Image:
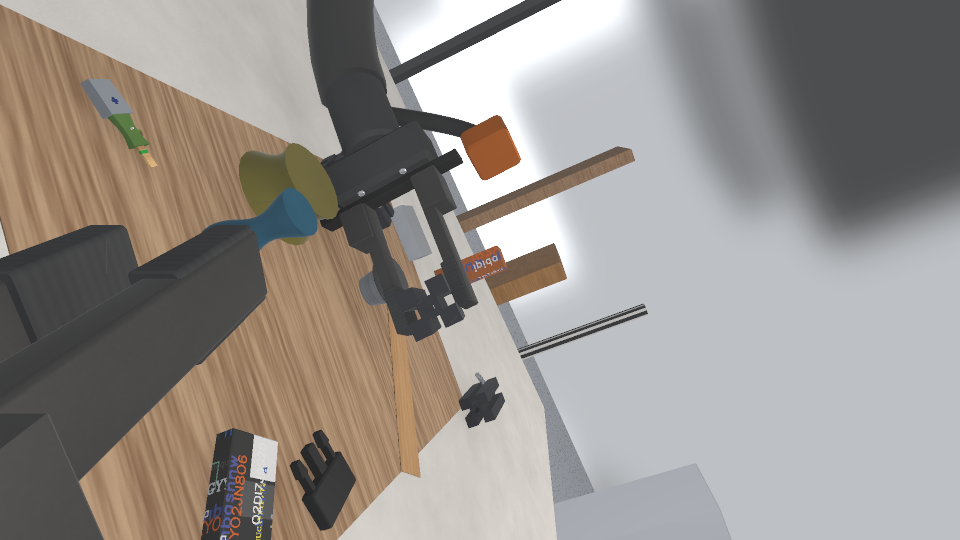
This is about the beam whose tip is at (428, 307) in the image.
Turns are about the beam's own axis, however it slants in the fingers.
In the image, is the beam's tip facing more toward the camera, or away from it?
Toward
